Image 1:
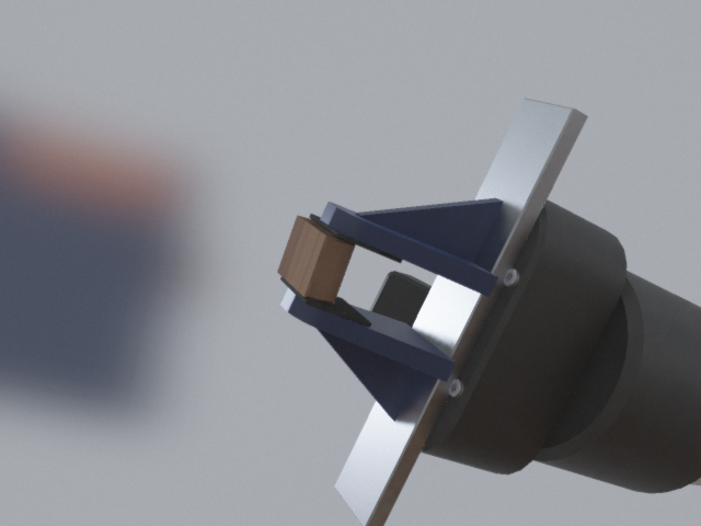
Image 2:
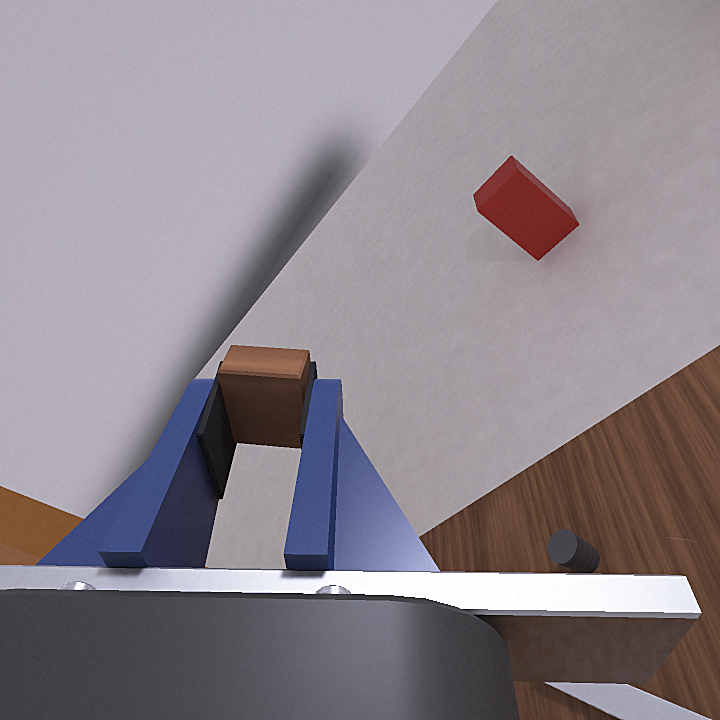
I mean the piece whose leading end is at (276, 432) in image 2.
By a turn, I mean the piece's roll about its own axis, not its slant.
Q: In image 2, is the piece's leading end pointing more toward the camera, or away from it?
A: away

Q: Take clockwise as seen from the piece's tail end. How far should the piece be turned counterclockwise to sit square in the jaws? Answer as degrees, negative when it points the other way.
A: 6.1

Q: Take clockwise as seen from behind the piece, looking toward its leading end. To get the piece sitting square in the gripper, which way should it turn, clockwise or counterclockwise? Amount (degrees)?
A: counterclockwise, 6.1°

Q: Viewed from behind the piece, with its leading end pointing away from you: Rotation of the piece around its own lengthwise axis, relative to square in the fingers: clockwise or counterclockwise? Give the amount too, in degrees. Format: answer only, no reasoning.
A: clockwise, 6.1°
